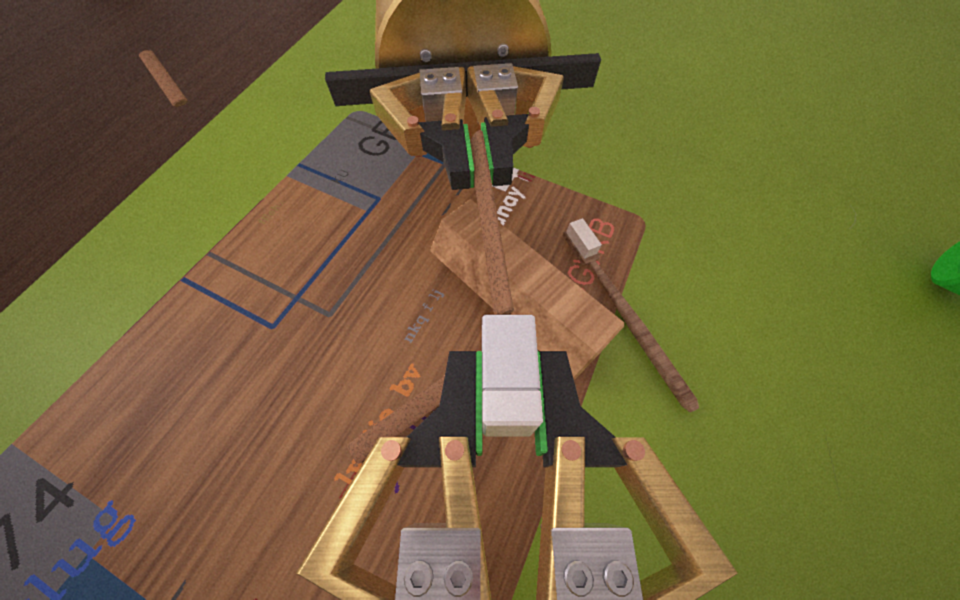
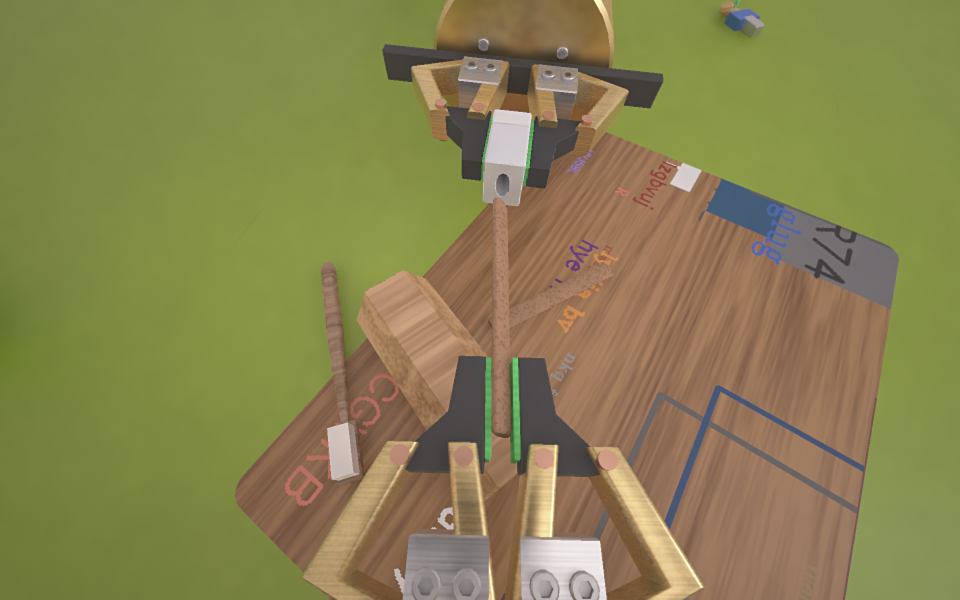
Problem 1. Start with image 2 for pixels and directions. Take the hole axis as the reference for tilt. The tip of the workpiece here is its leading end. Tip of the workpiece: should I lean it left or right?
Right.
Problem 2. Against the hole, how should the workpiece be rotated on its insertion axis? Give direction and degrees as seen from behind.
Clockwise 21.1°
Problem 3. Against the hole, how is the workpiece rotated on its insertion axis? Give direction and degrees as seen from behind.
Anticlockwise 21.1°
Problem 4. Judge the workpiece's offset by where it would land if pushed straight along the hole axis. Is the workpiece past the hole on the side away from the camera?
Yes
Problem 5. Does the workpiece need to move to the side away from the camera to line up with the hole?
No
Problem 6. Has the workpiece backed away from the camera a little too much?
Yes
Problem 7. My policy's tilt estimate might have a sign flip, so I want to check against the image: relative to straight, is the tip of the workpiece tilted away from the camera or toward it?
The tip is tilted away from the camera.
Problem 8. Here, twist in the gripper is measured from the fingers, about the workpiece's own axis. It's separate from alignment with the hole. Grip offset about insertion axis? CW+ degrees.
-21.1°
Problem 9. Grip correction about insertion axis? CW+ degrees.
+21.1°
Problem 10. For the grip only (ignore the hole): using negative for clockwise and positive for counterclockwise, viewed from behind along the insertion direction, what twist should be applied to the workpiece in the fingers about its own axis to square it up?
-21.1°
